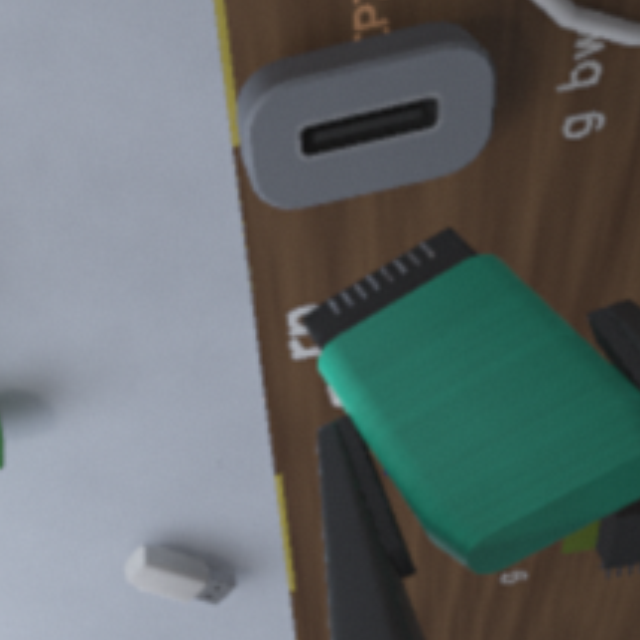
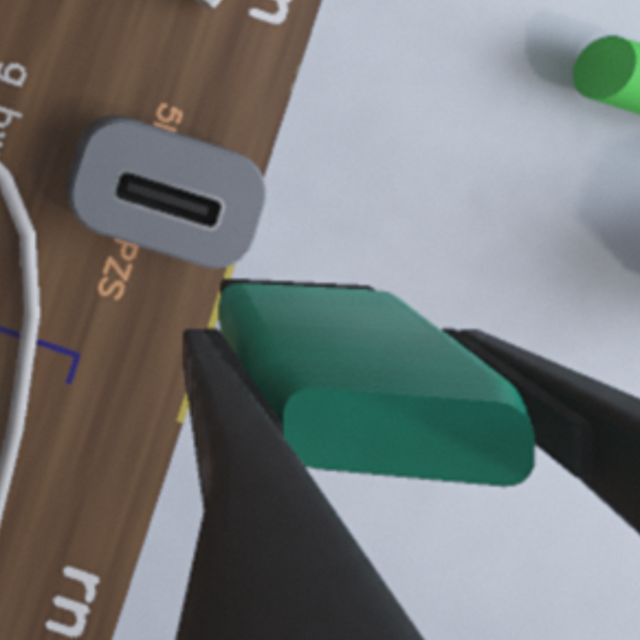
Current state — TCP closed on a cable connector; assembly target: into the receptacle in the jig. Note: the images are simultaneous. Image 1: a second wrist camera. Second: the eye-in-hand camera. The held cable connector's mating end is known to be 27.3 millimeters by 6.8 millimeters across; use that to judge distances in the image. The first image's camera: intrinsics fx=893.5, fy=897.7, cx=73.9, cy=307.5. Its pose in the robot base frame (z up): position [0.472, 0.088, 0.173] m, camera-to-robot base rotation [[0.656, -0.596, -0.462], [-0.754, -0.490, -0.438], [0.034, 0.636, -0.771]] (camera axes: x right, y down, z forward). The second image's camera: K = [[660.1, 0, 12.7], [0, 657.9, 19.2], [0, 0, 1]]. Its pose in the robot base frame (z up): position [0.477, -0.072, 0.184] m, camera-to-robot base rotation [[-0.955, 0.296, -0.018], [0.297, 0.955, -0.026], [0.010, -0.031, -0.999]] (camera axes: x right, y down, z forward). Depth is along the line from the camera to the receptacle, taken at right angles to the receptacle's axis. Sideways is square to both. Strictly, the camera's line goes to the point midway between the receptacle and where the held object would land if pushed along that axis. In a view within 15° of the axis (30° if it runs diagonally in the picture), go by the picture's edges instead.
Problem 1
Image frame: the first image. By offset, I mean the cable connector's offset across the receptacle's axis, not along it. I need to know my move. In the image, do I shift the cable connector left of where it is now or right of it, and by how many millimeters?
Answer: Right of it, 10.9 mm

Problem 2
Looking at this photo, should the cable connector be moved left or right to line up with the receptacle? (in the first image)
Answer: It should be moved right.

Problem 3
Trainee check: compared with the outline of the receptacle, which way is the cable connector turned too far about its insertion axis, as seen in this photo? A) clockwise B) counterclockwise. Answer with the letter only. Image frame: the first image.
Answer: B

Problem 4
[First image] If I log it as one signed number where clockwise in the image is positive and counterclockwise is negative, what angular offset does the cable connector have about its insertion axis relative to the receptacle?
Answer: -18°

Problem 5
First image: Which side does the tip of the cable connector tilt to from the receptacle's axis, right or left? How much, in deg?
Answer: left, 10 degrees

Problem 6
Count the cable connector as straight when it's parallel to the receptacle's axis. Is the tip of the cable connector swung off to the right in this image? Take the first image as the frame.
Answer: No.

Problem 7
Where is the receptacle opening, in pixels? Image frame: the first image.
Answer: (368, 127)

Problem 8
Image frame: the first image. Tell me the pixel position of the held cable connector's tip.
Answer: (379, 284)

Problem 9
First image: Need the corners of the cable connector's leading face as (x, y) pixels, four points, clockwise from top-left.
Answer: (297, 316), (451, 223), (462, 251), (312, 341)

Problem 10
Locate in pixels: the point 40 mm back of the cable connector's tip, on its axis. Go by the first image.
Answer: (531, 466)

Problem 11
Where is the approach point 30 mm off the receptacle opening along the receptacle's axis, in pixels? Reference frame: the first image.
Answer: (417, 208)

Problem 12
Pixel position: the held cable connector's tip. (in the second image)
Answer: (296, 299)

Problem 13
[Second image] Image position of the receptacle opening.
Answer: (168, 199)

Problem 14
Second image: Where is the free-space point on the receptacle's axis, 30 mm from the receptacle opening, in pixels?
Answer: (202, 233)

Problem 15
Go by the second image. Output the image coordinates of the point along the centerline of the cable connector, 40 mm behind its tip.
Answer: (380, 404)

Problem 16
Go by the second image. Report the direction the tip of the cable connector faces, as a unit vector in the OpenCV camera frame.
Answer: [0.16, 0.09, 0.98]

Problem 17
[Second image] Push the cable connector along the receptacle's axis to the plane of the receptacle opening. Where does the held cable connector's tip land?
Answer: (211, 223)

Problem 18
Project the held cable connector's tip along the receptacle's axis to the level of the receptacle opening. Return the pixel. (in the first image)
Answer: (306, 130)

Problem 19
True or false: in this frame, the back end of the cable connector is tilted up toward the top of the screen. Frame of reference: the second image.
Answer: True

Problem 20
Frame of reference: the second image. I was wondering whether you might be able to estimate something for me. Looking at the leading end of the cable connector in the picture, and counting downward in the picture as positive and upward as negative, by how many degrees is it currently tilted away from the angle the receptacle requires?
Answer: +4°
